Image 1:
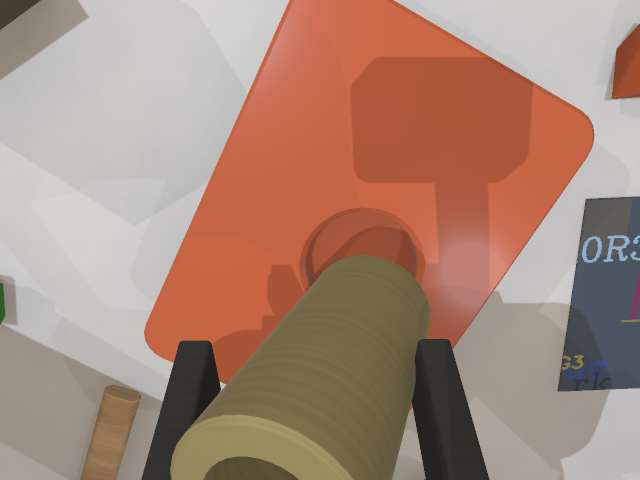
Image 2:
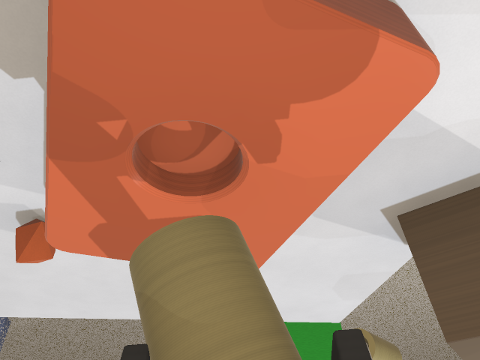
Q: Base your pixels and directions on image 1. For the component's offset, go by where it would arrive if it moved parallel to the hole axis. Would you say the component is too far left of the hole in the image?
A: Yes
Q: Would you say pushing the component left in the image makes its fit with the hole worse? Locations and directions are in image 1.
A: Yes
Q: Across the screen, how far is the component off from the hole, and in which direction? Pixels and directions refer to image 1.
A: 1 mm to the left
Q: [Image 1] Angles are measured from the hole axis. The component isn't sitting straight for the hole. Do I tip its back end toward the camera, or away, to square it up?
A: Away
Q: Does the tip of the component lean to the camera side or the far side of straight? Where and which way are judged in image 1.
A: It leans to the far side, by 5°.
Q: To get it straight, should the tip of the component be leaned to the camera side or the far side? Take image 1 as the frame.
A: Lean it 5° to the camera side.
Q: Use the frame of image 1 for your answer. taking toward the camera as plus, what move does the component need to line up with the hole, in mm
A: -1 mm
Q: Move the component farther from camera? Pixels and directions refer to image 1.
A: Yes
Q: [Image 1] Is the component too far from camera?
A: No
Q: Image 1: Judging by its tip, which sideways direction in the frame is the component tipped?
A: Right
